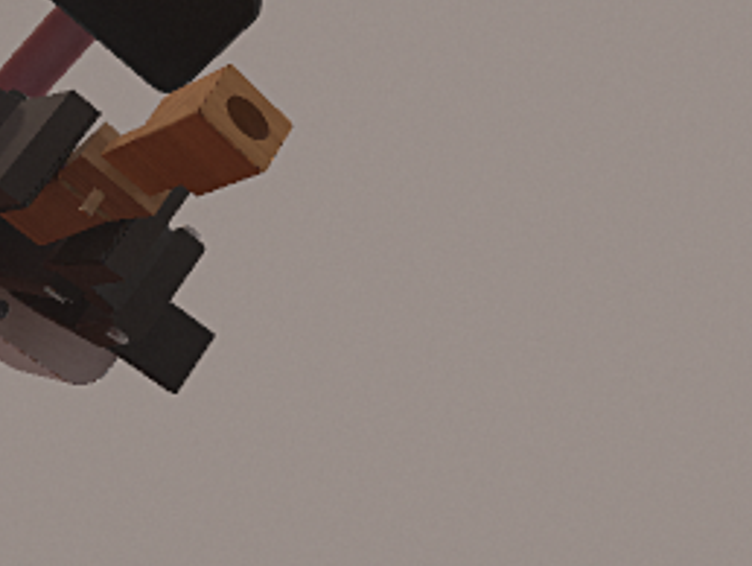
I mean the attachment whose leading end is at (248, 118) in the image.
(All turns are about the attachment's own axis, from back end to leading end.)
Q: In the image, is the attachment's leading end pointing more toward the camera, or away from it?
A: Toward
